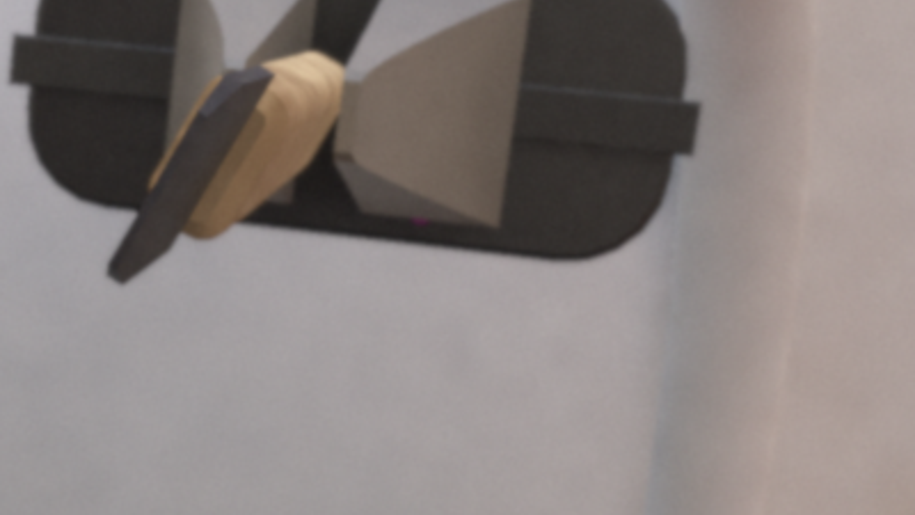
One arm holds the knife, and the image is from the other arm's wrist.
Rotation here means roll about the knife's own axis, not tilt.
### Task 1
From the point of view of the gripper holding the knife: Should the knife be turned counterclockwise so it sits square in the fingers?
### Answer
No
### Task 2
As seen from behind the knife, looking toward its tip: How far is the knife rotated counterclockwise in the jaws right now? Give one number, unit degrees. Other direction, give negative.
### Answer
25
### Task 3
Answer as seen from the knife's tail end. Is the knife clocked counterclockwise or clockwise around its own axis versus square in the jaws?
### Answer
Counterclockwise
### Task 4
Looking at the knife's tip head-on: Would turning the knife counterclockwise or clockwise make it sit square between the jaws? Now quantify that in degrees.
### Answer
25 degrees counterclockwise
